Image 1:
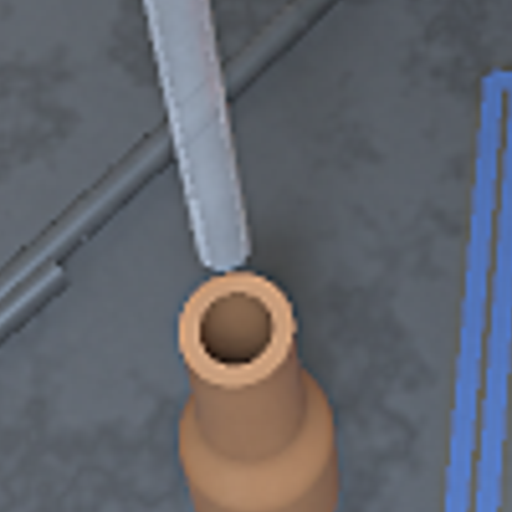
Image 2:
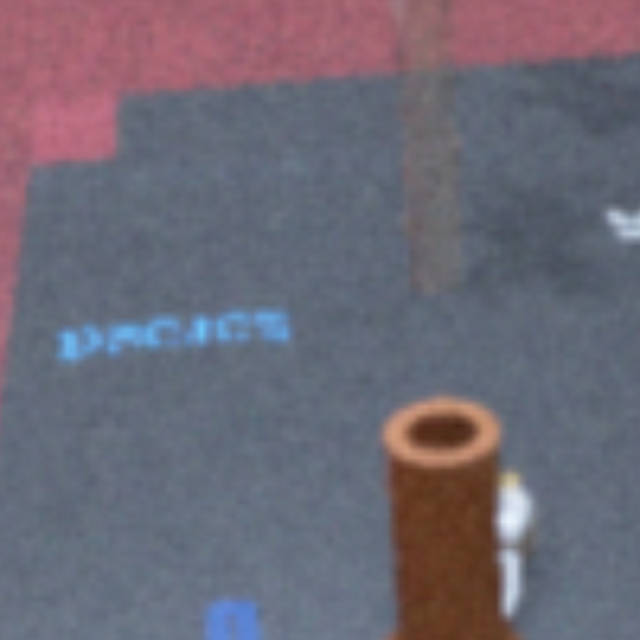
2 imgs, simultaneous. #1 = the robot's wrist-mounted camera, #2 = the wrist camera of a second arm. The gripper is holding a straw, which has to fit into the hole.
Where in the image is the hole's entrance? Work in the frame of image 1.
(236, 328)
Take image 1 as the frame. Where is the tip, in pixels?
(223, 245)
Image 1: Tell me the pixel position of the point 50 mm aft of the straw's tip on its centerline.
(188, 59)
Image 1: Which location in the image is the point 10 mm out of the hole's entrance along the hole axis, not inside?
(230, 300)
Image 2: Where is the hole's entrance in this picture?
(441, 431)
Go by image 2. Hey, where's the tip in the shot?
(436, 281)
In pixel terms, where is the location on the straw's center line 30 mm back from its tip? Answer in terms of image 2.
(425, 63)
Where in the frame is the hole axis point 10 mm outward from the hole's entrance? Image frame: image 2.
(438, 367)
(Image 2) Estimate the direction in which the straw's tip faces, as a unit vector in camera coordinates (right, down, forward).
[0.04, 0.87, 0.49]
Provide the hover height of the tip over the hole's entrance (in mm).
24 mm
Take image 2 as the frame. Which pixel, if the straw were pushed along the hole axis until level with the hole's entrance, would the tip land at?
(443, 438)
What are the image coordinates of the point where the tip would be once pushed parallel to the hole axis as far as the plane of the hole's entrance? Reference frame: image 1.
(237, 317)
